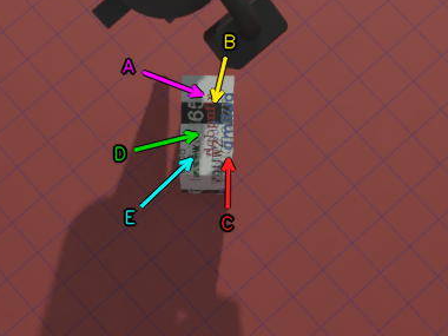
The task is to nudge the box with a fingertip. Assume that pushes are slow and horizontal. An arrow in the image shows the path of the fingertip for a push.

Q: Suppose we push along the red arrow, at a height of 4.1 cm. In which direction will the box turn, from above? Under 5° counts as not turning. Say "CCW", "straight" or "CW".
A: CCW
